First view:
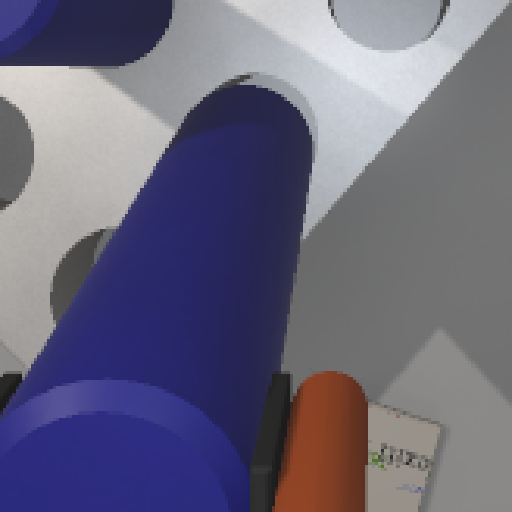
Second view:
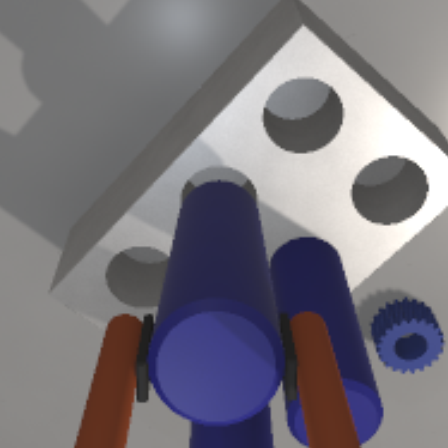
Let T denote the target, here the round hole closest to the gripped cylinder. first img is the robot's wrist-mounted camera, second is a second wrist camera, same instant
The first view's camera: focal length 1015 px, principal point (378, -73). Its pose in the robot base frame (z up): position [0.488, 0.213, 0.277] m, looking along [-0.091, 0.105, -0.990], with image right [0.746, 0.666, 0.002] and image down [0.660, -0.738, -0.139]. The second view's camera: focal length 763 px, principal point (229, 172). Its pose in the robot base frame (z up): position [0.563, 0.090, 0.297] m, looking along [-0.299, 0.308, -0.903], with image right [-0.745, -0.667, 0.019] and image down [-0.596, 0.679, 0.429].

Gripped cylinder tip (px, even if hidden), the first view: (246, 149)
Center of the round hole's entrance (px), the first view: (254, 138)
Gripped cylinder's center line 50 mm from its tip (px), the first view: (208, 251)
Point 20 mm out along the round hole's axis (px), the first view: (243, 145)
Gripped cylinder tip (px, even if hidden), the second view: (219, 218)
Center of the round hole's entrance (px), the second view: (218, 201)
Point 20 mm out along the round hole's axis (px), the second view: (219, 228)
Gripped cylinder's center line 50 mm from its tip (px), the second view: (218, 265)
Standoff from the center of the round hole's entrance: 15.1 mm
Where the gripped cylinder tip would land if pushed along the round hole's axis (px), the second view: (218, 198)
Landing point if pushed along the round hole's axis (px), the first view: (254, 143)

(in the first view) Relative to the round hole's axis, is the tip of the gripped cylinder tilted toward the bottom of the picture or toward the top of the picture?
Up

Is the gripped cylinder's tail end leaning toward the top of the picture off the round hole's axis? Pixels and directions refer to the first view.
No
